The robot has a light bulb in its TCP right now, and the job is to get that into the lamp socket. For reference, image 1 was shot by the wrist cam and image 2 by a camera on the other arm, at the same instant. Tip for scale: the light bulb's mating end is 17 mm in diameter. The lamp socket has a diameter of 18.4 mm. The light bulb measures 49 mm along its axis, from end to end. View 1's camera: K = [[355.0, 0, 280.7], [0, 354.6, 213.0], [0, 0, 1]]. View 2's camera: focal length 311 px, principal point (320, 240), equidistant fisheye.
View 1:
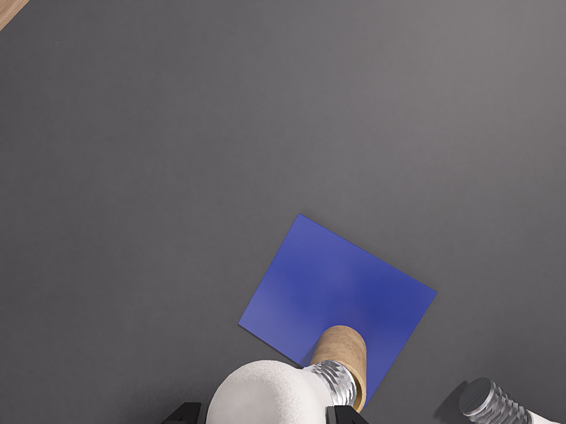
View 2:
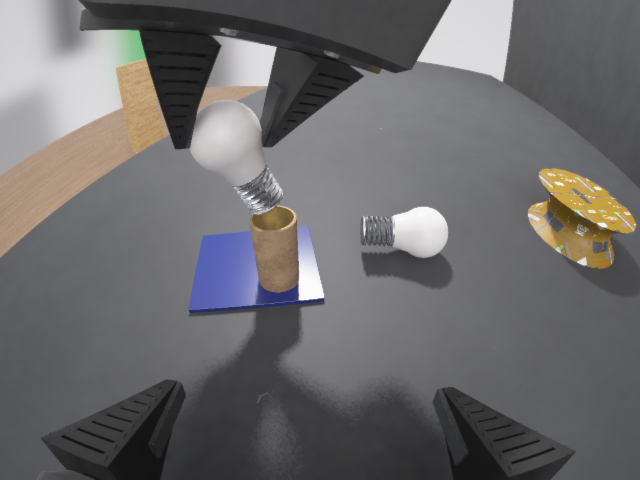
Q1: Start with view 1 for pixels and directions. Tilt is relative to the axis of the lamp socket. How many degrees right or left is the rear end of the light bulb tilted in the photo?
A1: 23° left.

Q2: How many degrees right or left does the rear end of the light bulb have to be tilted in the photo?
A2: 23° right.

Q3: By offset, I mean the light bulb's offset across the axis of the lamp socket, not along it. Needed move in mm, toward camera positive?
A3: -4 mm

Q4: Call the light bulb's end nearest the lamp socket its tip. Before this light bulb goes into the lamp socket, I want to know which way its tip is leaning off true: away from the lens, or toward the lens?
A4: Away from the lens

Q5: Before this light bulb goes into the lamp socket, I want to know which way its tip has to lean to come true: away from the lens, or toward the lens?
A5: Toward the lens

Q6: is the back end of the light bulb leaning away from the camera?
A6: no
